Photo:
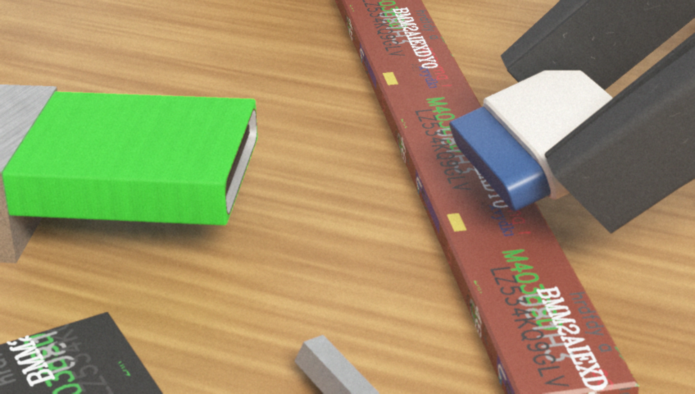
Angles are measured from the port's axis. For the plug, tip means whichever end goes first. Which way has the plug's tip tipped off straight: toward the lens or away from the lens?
Toward the lens, by 13°.
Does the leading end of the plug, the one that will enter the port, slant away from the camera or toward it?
toward
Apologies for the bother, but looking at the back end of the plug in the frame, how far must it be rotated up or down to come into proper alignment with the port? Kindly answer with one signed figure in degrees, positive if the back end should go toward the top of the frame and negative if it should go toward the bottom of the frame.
-27°
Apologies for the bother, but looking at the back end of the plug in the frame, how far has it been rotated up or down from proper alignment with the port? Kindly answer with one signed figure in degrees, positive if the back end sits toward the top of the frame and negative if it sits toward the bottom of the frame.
+27°
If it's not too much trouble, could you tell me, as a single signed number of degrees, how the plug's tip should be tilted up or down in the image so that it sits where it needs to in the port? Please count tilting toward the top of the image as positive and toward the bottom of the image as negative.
+27°
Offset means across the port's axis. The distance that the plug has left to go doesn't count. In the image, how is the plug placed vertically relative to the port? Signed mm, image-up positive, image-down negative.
+1 mm
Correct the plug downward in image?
Yes
